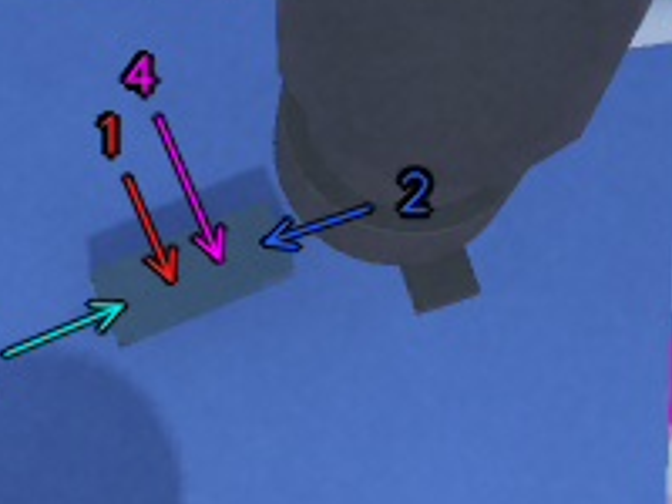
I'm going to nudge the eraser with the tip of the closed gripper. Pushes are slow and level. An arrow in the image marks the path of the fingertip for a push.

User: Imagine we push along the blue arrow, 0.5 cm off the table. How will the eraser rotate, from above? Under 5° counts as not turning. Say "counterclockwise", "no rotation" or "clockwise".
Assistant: no rotation
